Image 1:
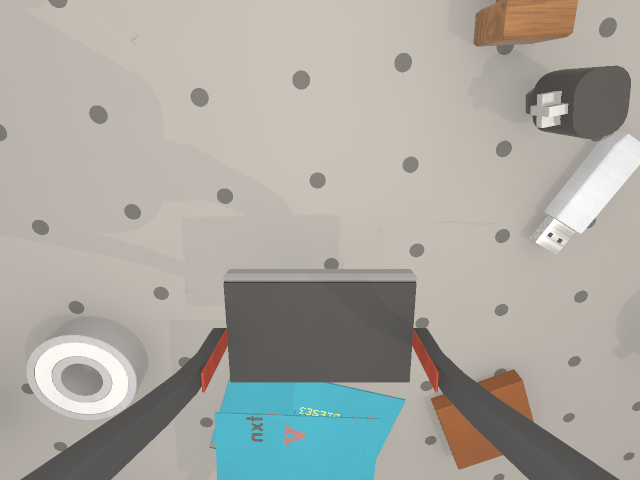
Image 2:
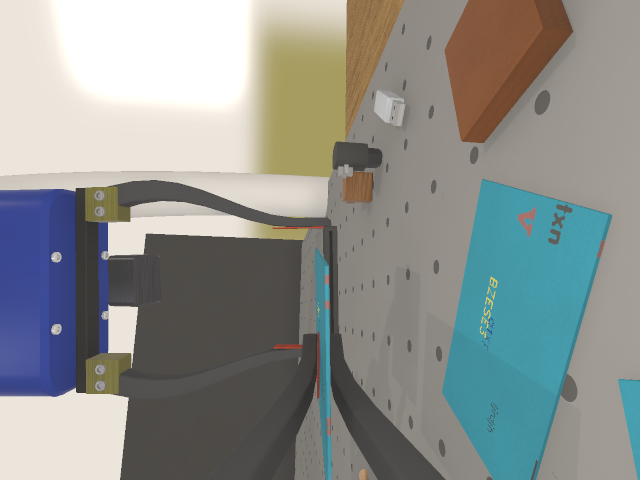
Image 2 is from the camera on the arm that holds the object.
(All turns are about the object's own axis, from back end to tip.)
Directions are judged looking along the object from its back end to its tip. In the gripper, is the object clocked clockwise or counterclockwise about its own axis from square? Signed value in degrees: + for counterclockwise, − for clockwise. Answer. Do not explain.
0
